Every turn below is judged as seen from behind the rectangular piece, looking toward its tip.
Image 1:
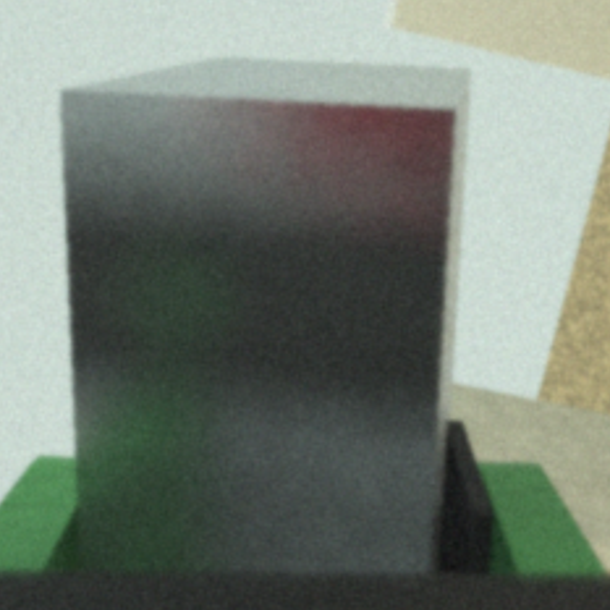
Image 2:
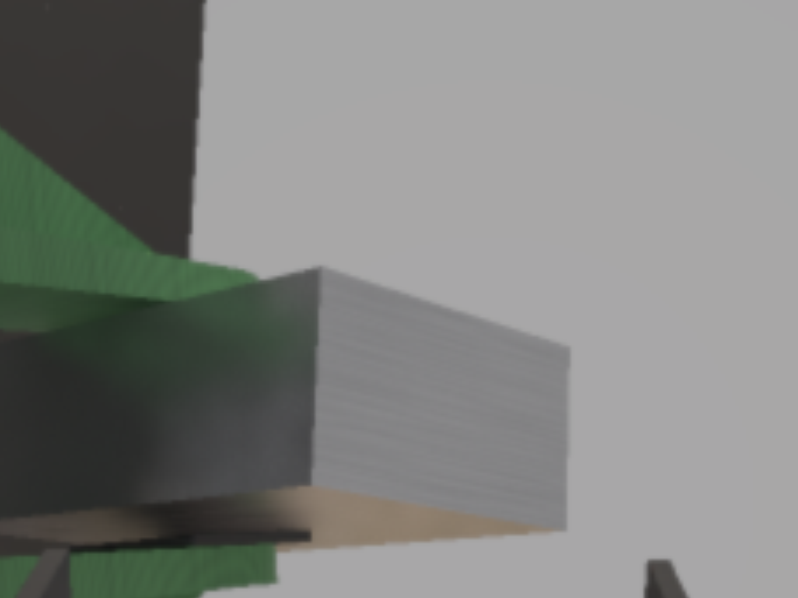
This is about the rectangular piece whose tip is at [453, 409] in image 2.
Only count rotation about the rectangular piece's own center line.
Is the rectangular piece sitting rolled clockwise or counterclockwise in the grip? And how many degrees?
Counterclockwise, 8°
